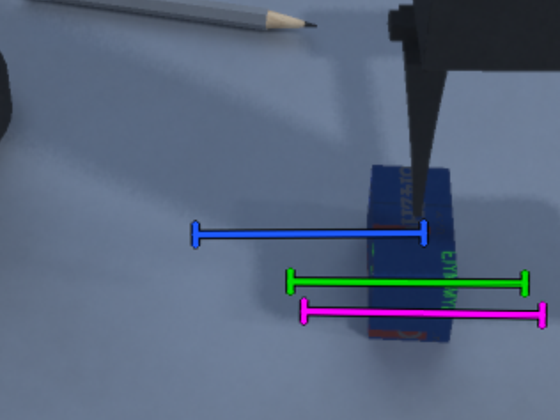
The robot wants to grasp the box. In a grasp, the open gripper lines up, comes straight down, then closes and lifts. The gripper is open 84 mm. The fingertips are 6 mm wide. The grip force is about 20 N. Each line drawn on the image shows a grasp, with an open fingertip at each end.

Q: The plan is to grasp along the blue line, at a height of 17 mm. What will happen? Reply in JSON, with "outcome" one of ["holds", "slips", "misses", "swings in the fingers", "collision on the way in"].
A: {"outcome": "collision on the way in"}
